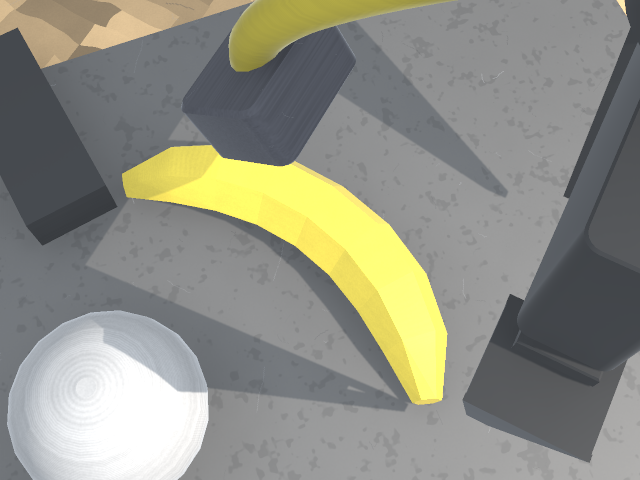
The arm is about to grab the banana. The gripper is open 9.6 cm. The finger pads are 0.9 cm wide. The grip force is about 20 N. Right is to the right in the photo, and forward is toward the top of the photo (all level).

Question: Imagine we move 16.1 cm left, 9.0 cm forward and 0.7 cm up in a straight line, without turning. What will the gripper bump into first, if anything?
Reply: Nothing
